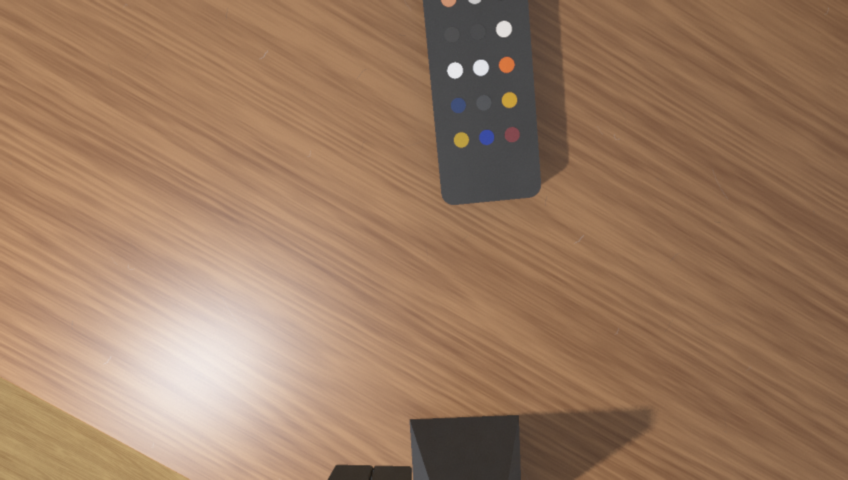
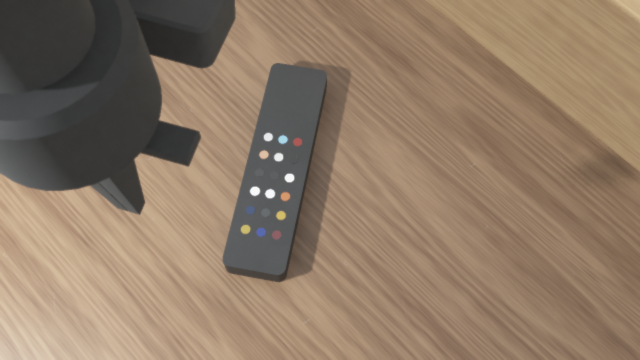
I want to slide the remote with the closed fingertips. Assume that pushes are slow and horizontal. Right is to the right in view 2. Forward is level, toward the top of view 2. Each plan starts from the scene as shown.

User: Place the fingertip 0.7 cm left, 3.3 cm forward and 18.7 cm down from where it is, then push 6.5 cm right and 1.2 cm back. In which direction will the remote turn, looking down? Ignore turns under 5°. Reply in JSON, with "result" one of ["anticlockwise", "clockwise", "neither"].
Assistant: {"result": "anticlockwise"}

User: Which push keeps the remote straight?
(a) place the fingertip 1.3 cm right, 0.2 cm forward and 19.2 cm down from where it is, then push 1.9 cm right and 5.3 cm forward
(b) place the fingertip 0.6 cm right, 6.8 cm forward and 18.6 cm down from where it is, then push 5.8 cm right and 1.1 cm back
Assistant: (a)

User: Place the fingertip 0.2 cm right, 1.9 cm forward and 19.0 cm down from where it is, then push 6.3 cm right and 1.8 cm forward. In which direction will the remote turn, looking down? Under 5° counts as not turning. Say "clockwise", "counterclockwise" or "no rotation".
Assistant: counterclockwise

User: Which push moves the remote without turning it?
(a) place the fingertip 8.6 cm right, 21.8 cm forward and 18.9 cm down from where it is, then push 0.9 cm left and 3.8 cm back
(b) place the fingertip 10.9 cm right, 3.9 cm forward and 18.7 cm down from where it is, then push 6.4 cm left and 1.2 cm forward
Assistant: (a)
